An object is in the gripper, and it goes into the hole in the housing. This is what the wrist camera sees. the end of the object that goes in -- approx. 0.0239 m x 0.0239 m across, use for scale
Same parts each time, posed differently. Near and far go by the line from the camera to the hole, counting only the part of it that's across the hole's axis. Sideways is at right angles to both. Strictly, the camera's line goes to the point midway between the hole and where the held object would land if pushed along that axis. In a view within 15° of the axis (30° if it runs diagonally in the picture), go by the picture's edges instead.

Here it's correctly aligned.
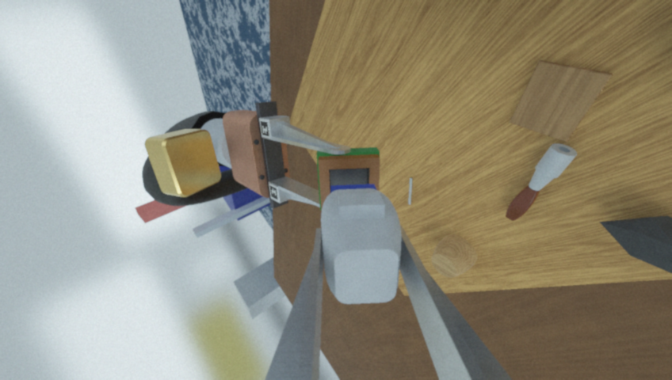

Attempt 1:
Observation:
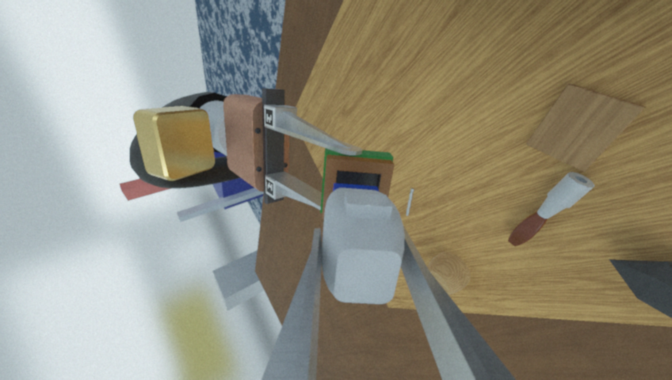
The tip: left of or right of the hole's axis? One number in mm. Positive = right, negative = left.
-3.2
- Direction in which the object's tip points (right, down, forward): [-0.02, -0.39, 0.92]

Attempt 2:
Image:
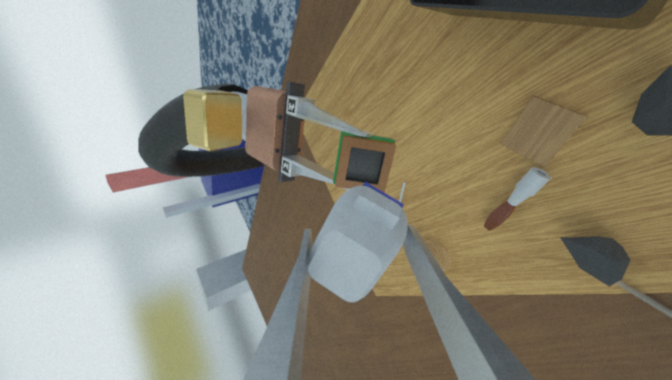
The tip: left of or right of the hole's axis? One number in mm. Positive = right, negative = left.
-5.2
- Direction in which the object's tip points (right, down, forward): [0.32, -0.28, 0.90]

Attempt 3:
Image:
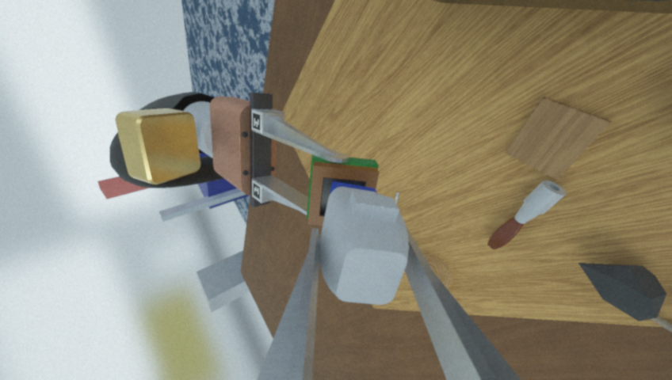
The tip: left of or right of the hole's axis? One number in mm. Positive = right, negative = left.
3.5
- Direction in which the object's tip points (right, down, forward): [-0.08, -0.39, 0.92]

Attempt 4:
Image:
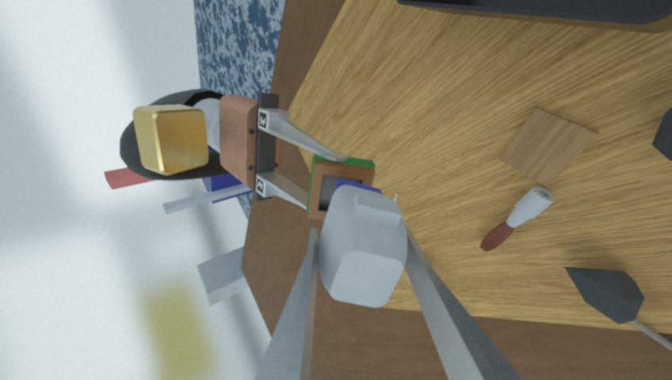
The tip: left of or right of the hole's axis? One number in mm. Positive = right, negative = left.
7.6
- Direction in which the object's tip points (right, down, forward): [-0.01, -0.43, 0.90]

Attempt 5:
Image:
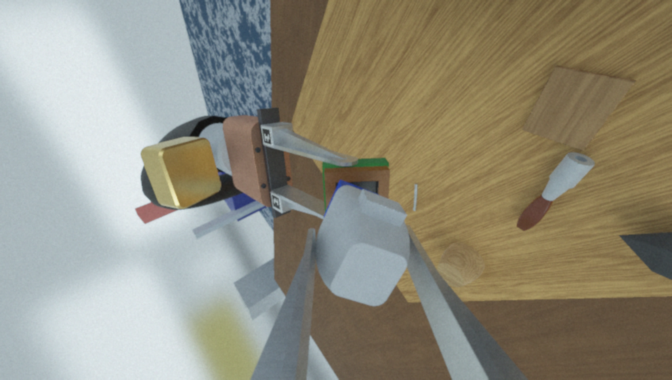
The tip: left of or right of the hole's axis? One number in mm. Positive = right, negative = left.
-4.1
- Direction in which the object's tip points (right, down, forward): [-0.05, -0.36, 0.93]

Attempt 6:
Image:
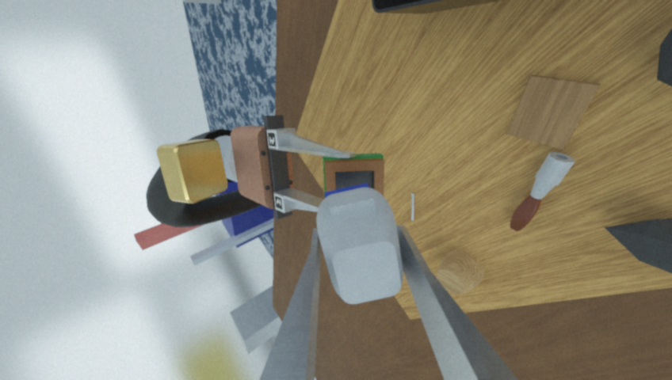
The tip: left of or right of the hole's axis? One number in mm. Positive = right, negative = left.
-5.5
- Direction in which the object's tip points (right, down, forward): [-0.05, -0.34, 0.94]

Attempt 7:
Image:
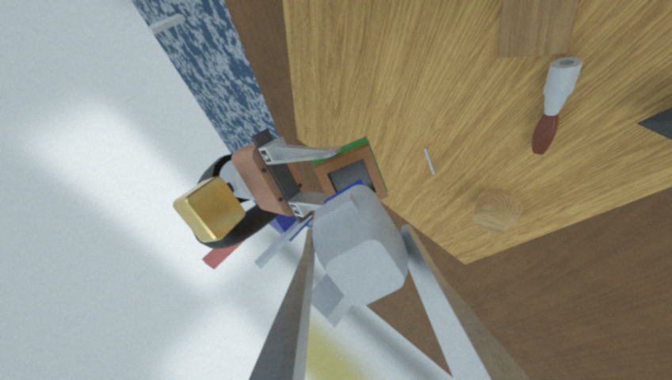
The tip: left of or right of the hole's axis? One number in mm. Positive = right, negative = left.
-2.1
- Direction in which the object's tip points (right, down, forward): [-0.01, -0.35, 0.94]
